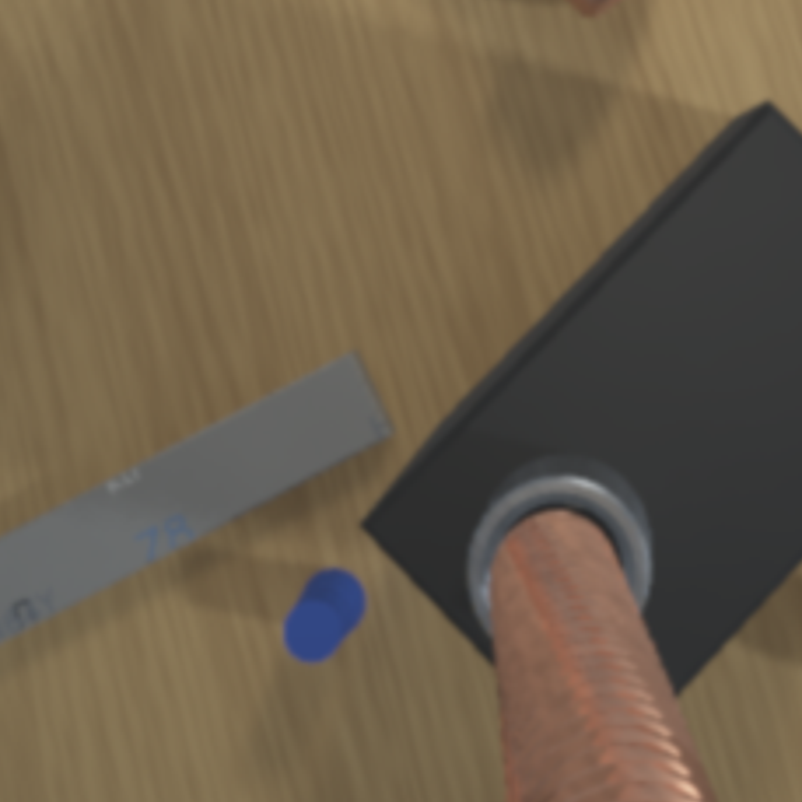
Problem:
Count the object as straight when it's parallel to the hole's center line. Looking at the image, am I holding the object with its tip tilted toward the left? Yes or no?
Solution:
Yes
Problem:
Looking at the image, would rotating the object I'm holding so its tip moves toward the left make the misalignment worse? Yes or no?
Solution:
Yes
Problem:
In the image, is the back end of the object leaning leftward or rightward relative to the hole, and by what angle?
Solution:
Rightward, 8°
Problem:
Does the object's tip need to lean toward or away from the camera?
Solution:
It needs to lean toward the camera.
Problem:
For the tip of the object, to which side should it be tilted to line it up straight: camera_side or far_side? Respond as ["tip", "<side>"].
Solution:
["tip", "camera_side"]
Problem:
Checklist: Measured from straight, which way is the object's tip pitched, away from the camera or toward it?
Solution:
The tip is pitched 2° away from the camera.
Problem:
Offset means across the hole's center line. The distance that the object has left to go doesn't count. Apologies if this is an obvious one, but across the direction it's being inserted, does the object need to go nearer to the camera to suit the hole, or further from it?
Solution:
further
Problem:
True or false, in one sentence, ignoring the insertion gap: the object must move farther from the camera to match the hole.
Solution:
True, it must move farther from the camera.
